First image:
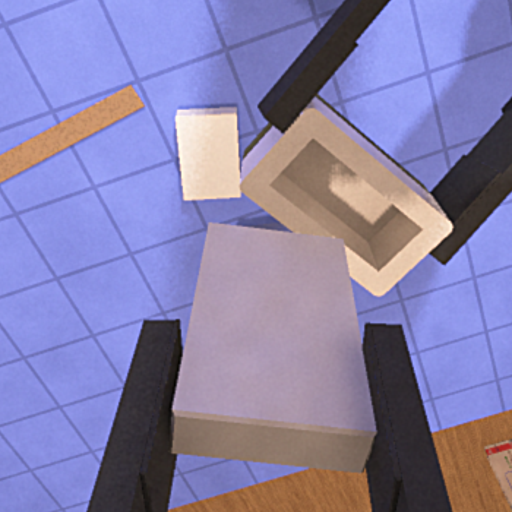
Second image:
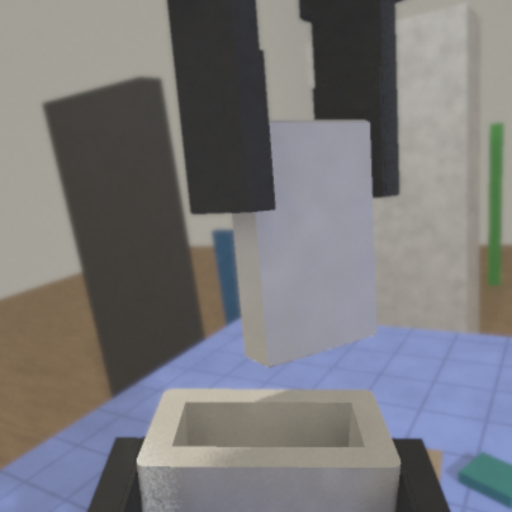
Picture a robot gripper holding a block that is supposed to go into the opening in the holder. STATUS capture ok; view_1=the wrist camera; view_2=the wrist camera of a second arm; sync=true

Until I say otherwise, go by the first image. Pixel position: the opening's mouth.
(347, 207)
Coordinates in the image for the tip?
(273, 246)
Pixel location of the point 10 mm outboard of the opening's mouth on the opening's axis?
(352, 223)
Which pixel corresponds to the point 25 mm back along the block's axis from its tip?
(272, 312)
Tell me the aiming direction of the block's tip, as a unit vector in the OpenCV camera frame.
[0.02, -0.45, 0.90]
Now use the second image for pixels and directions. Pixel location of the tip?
(313, 346)
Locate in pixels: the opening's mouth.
(268, 422)
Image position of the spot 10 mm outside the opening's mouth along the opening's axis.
(268, 386)
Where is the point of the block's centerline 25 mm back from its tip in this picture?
(307, 254)
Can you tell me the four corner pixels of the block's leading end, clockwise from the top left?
(248, 357), (349, 329), (373, 336), (269, 367)
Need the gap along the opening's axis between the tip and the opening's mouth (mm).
12
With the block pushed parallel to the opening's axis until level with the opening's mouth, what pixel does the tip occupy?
(312, 384)
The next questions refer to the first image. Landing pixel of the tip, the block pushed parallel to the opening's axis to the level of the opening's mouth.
(273, 226)
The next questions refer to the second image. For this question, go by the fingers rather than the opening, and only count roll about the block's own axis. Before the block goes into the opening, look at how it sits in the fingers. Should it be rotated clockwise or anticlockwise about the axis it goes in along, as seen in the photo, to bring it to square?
It should be rotated anticlockwise.
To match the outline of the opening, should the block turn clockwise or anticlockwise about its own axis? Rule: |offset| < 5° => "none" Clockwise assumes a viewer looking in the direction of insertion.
clockwise
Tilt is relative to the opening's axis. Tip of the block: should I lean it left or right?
Left.
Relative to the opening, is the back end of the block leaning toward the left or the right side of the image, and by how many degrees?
Toward the left side, 5 degrees
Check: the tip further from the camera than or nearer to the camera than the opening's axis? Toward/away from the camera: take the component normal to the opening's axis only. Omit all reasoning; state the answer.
further
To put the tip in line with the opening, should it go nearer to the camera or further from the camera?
nearer
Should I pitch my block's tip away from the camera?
Yes.
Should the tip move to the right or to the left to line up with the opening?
left
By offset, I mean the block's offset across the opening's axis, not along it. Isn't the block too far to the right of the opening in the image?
Yes
